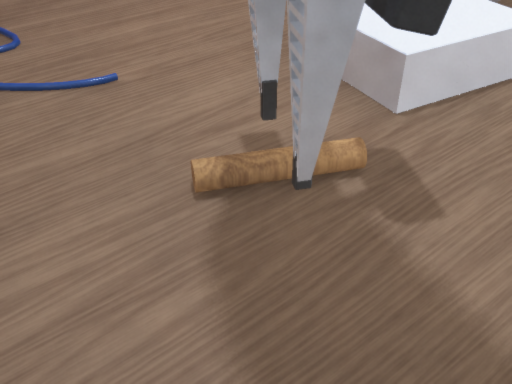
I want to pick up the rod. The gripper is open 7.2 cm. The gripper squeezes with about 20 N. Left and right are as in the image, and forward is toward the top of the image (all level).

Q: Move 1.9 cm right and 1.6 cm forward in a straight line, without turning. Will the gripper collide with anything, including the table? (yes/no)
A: no
